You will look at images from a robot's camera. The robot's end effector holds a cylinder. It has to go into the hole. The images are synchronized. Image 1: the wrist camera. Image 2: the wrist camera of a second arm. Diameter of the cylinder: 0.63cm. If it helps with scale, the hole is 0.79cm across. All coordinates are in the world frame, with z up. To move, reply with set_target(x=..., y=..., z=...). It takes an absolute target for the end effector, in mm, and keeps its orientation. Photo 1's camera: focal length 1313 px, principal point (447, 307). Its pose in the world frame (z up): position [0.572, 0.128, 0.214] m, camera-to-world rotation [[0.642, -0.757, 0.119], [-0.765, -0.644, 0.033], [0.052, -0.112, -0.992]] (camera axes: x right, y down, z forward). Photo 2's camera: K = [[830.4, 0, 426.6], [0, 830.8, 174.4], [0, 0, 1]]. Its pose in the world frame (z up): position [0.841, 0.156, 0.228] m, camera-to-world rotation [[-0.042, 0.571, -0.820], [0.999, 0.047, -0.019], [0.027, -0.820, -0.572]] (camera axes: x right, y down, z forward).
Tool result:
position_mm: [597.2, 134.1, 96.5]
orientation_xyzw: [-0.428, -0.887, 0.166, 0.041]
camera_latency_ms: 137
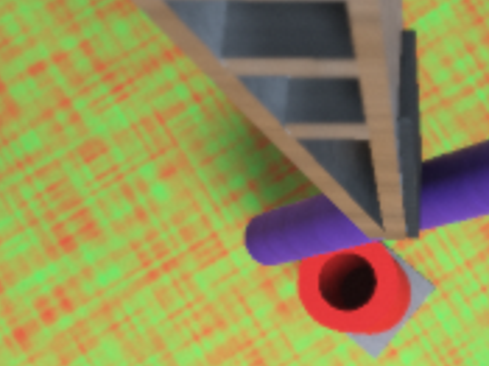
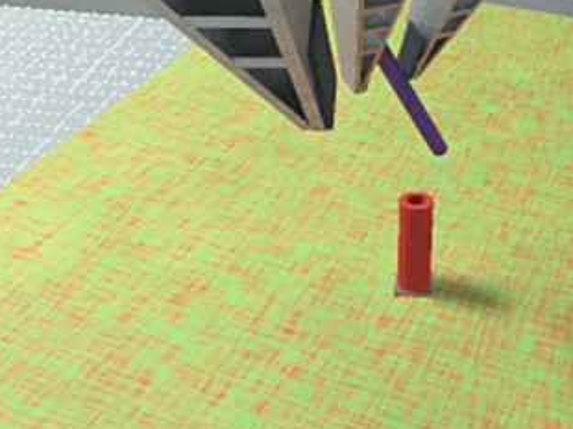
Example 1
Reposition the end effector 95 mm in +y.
set_target(x=597.2, y=229.1, z=96.5)
